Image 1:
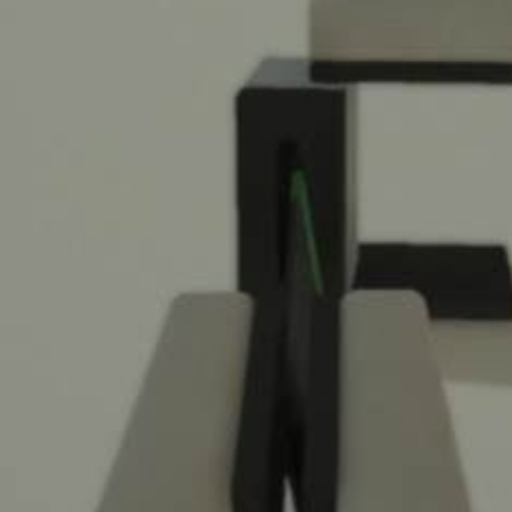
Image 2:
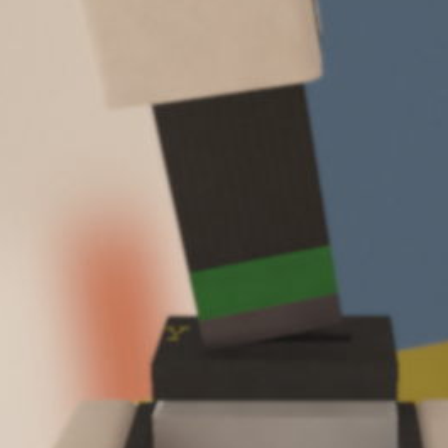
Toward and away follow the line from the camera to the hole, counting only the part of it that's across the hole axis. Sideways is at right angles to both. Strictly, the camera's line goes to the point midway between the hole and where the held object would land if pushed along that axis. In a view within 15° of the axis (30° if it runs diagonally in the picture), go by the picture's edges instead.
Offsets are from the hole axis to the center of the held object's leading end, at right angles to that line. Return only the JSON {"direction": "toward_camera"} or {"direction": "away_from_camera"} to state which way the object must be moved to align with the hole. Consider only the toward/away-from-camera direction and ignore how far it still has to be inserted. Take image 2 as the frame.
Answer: {"direction": "away_from_camera"}
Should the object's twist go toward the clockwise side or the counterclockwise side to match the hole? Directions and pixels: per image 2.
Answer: clockwise
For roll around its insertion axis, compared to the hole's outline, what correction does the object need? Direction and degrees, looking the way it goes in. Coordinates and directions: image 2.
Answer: Clockwise 8°
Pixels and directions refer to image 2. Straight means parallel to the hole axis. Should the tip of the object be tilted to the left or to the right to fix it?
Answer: The tip should be tilted to the left.
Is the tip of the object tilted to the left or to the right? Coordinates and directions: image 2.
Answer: The tip is tilted to the right.
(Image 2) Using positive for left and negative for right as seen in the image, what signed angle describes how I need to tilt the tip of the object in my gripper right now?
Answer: 9°
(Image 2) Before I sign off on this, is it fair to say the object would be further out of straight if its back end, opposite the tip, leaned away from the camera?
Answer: No
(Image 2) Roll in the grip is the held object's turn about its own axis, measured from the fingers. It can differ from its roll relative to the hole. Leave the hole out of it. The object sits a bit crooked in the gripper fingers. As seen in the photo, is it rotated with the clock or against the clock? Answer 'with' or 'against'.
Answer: against
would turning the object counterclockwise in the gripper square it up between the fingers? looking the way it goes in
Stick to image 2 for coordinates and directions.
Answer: no
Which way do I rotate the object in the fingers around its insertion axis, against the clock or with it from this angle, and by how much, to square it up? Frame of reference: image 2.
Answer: With the clock, 8°
